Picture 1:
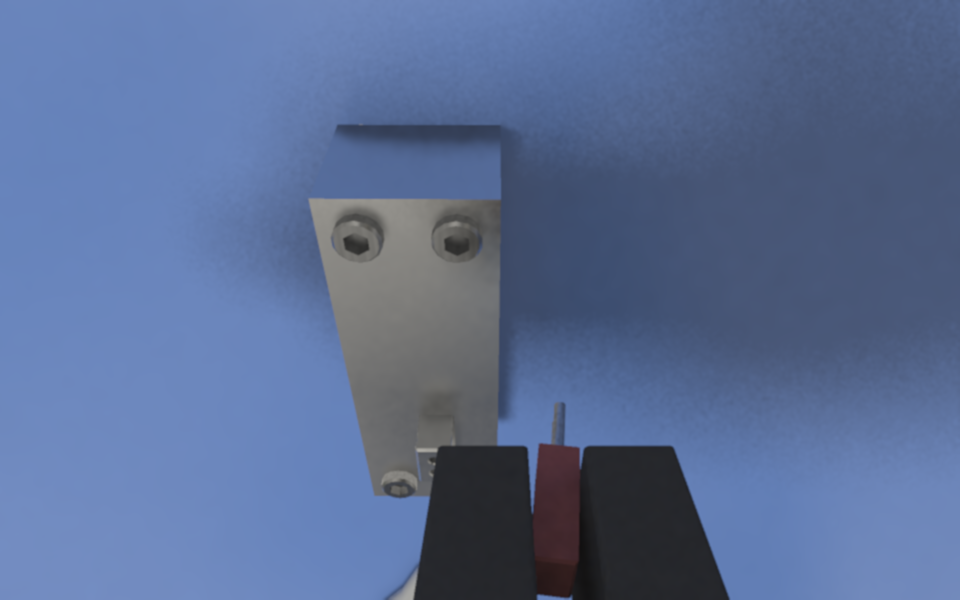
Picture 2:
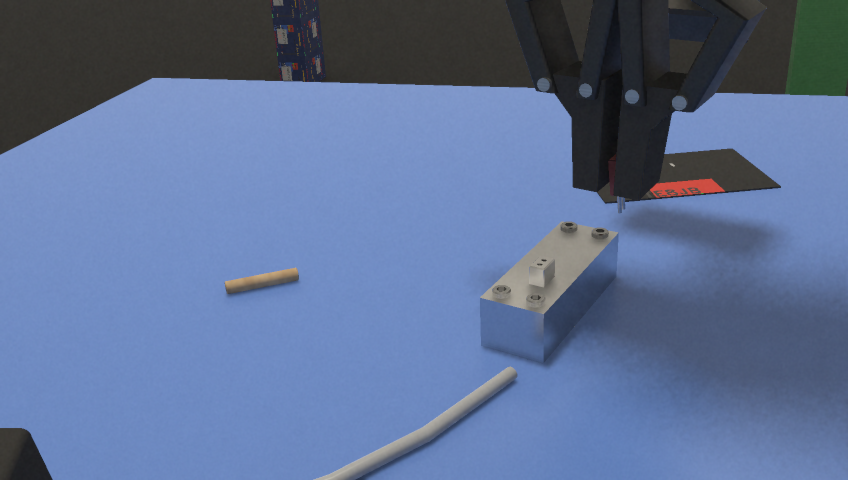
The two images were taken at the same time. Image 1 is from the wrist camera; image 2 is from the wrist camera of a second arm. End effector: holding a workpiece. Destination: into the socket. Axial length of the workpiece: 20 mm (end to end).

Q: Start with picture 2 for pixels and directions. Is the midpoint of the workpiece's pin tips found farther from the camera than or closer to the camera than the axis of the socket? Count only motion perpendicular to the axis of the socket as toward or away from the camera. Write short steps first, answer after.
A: Picture 2: tip at (621, 210), socket at (542, 262)
Picture 1: tip at (558, 414), socket at (434, 467)
Let g be the gap along the axis, d the offset away from picture 2's camera, and s the offset to the right in picture 2
s ≈ 26.9 mm
In picture 2 it looks 18.7 mm out along the axis: 0.89 g + 0.46 d - 0.02 s = 18.7
In picture 1 it looks -7.2 mm out along the axis: 0.84 g - 0.48 d - 0.25 s = -7.2
Solving: g = 11.1 mm, d = 20.4 mm
So: farther
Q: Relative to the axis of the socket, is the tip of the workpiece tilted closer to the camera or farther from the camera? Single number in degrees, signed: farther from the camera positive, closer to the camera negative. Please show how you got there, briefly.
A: If it were straight, the workpiece would be seen about 66° from end-on
It's seen about 68° from end-on
Its back end leans 68 - 66 = 2° farther from the camera, so its tip points closer to the camera
So: -2
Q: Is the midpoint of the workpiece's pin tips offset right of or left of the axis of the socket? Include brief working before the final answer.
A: Tip at (621, 210), socket at (542, 262)
Gap along the axis ≈ 11.2 mm
Pushed straight in, it lands at (620, 239)
Its miss has a component of 77.3 px right
Scale that way ≈ 2.87 px/mm
Offset = 77.3 / 2.87 = 26.9 mm
So: right
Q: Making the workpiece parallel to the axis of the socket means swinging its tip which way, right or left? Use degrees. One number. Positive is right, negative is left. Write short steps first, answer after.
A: Tip at (621, 210)
10 mm back along its center line: (620, 184)
If it were straight, that would be at (623, 184)
The difference has a component of 2.9 px left
At about 2.92 px/mm, that's 2.9 / 2.92 = 1.0 mm
Its back end leans asin(1.0 / 10) = 6° that way, so its tip points right
So: -6
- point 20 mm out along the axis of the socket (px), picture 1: (424, 589)
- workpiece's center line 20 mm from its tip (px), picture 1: (551, 577)
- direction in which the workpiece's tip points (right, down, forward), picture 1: [0.12, -0.67, 0.73]
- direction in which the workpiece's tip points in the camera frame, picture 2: [0.14, 0.91, 0.38]
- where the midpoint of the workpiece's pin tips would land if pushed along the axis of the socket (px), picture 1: (553, 347)
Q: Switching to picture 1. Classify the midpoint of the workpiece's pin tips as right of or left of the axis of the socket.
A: right
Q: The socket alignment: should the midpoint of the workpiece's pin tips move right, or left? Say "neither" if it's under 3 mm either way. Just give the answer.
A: left
